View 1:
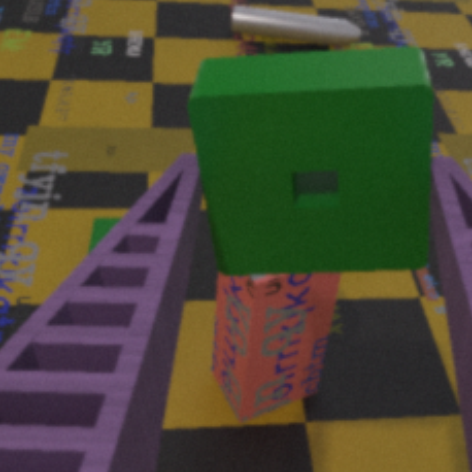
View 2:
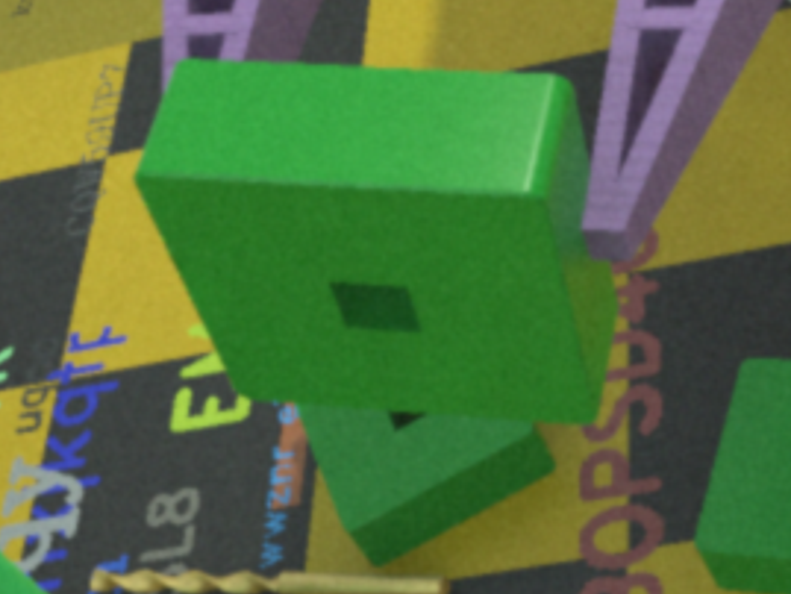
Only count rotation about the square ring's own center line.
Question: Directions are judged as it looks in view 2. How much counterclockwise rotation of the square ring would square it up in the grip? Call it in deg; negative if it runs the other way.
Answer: 4.0
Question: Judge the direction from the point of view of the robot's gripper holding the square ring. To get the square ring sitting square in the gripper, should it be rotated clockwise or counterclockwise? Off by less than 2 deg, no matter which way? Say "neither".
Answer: clockwise
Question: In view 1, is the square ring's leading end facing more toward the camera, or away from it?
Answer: away
